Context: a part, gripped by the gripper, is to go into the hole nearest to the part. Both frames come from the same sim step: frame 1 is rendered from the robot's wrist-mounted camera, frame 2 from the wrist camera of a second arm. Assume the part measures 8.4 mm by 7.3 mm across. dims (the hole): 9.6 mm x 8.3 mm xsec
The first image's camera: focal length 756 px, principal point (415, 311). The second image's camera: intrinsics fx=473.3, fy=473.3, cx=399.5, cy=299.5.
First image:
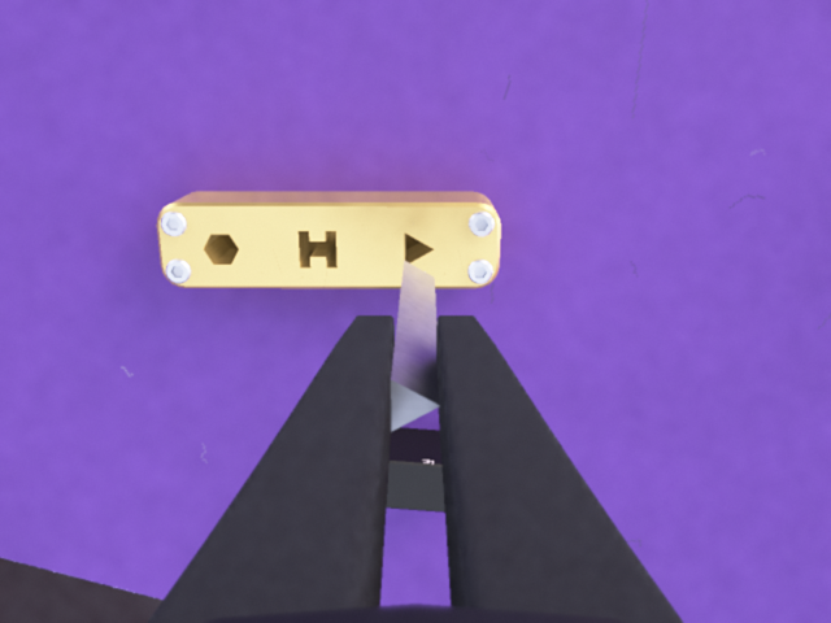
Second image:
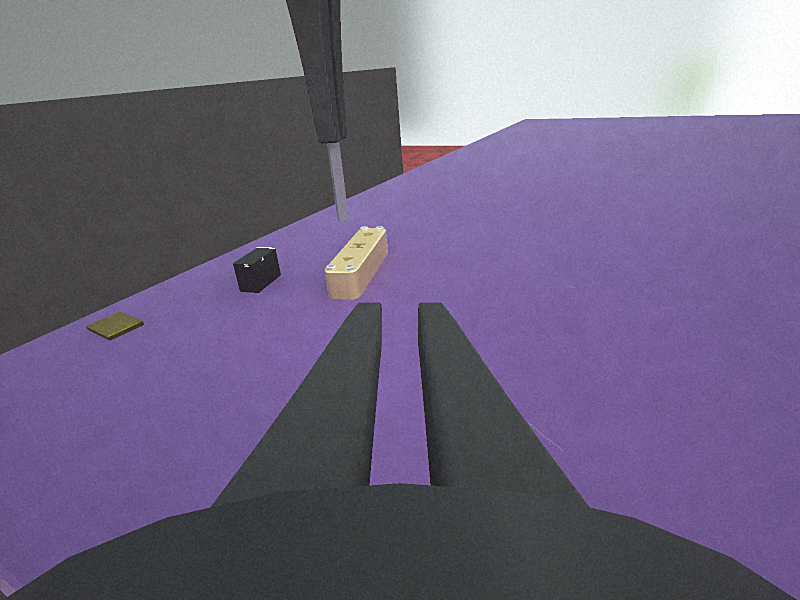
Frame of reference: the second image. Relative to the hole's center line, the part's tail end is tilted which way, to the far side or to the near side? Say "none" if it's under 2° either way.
none

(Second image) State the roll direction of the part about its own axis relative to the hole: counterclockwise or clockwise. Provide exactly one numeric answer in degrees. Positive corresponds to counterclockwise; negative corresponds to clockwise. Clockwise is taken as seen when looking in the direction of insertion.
0

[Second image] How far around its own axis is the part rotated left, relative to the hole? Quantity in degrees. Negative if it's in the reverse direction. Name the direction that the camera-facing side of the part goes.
0
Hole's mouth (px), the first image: (414, 249)
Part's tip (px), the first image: (414, 277)
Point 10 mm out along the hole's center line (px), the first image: (414, 258)
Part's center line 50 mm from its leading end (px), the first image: (410, 351)
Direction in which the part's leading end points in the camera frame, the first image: [0.01, -0.31, 0.95]
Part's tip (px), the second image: (342, 220)
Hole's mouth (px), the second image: (347, 258)
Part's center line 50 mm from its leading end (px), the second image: (332, 145)
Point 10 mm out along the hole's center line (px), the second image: (345, 245)
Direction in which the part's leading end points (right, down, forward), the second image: [0.08, 0.90, 0.44]
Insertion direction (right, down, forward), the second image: [0.08, 0.89, 0.44]
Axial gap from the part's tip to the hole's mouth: 28 mm
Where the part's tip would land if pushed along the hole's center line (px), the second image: (347, 258)
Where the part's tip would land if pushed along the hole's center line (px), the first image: (414, 250)
